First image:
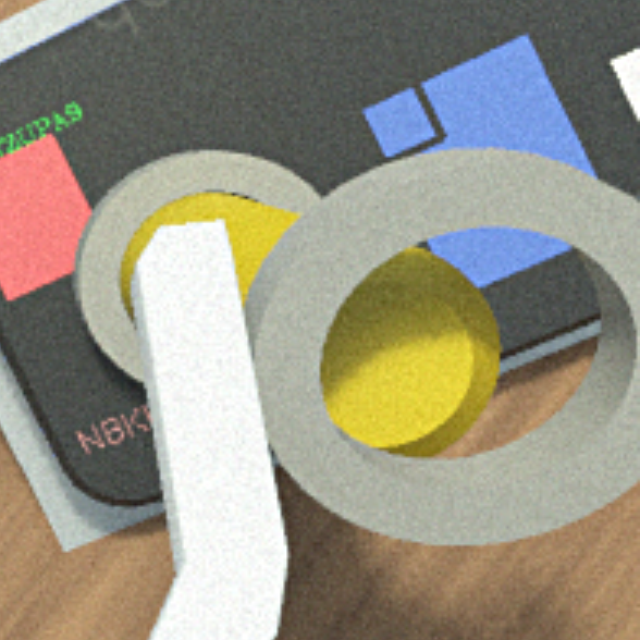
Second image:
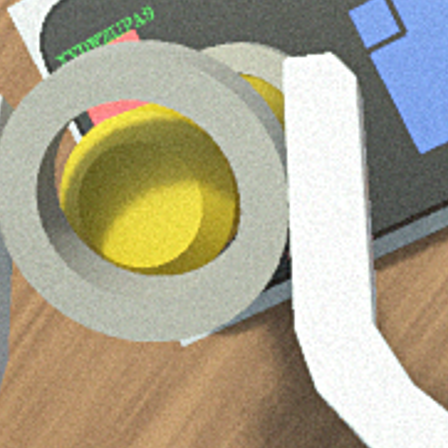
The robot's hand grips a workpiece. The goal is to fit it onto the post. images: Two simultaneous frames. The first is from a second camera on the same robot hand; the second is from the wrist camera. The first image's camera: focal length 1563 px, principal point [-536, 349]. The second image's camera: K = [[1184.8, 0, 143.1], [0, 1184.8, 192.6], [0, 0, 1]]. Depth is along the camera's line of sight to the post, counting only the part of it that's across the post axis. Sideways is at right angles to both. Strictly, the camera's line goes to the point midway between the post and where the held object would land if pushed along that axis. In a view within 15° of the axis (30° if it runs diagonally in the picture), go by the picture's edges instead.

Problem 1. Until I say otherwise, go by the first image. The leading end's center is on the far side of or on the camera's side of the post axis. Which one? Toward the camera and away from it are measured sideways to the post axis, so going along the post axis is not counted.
far side
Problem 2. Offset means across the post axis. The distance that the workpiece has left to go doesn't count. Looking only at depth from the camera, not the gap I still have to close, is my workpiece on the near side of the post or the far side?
It's on the far side.
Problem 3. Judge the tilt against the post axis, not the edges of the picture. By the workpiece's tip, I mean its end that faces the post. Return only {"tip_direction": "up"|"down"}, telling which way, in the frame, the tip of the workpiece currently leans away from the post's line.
{"tip_direction": "up"}
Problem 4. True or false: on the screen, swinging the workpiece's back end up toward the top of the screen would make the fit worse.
False
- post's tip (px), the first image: [377, 365]
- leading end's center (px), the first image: [446, 336]
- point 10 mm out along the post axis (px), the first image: [444, 400]
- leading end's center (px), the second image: [151, 183]
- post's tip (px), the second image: [139, 205]
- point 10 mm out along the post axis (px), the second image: [100, 231]
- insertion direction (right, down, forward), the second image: [0.24, -0.16, 0.96]
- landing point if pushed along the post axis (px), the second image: [164, 174]
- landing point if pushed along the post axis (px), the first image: [419, 325]
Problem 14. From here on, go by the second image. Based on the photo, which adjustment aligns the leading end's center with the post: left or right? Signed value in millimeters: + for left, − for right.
+2
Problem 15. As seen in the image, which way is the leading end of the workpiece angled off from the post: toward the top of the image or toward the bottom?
top
